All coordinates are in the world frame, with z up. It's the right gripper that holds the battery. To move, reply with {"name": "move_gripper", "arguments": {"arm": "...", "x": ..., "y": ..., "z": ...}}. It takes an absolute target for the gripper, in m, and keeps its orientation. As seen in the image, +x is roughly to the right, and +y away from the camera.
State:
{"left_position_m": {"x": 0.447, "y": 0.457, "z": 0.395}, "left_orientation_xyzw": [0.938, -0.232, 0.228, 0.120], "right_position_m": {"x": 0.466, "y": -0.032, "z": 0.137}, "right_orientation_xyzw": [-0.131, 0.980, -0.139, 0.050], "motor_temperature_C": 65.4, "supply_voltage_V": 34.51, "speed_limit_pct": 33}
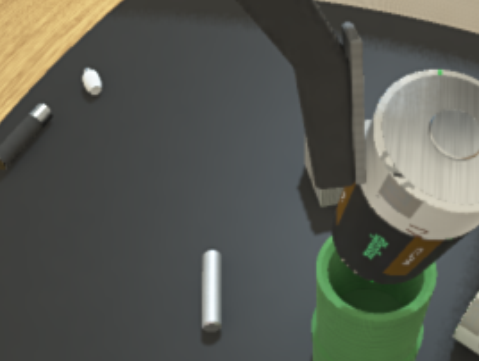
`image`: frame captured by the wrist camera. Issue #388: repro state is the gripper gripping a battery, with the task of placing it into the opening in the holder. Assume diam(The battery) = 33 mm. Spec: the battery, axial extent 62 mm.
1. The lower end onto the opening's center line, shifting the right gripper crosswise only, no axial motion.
{"name": "move_gripper", "arguments": {"arm": "right", "x": 0.465, "y": -0.029, "z": 0.137}}

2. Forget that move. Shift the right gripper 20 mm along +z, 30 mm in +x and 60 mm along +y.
{"name": "move_gripper", "arguments": {"arm": "right", "x": 0.496, "y": 0.028, "z": 0.157}}

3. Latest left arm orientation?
[0.938, -0.232, 0.228, 0.120]
